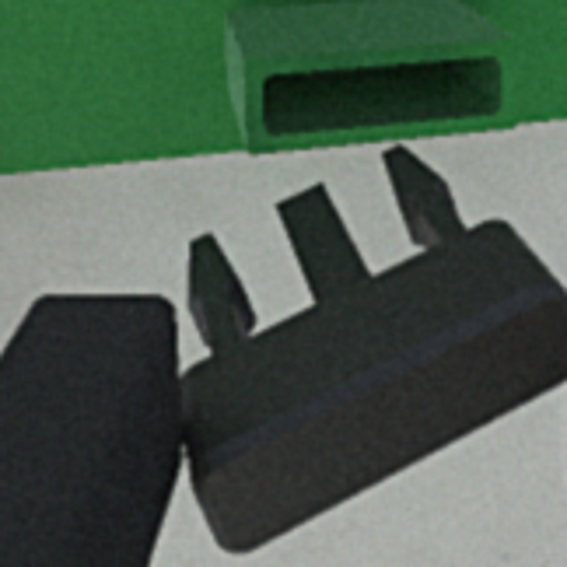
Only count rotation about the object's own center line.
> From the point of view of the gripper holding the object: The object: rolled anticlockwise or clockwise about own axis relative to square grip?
anticlockwise
